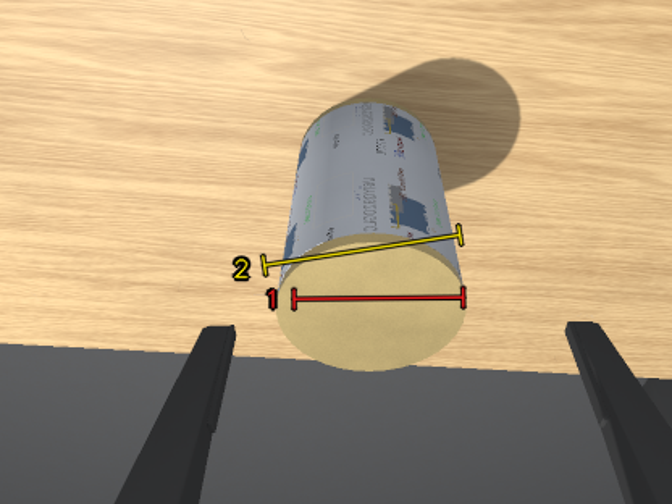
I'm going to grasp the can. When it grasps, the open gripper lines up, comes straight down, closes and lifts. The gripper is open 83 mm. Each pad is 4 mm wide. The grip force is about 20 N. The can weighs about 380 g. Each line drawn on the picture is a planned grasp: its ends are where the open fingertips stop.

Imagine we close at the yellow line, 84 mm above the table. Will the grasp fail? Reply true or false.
false
